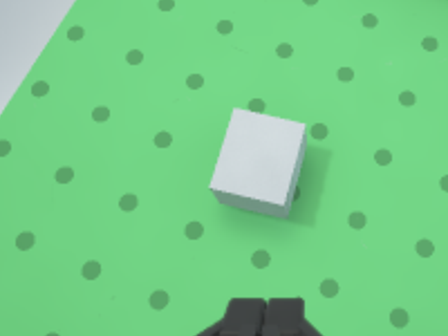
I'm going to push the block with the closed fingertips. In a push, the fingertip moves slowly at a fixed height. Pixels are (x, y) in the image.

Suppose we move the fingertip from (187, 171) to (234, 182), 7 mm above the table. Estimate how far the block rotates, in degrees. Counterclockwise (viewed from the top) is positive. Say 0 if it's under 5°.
33
